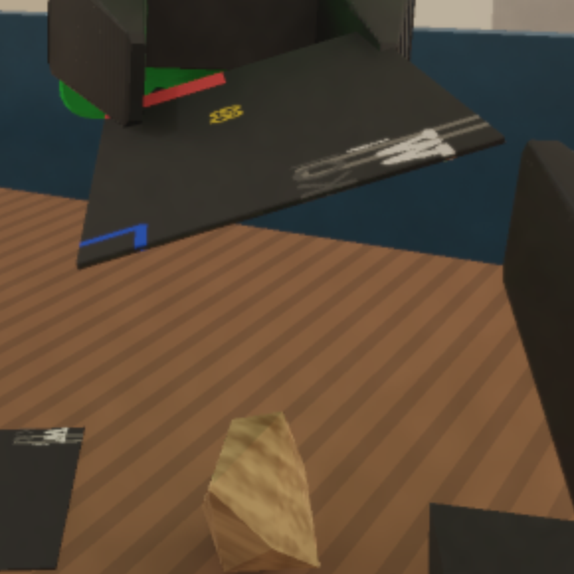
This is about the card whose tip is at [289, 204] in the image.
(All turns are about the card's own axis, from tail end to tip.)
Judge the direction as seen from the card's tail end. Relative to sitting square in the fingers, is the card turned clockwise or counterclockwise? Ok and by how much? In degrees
19° clockwise
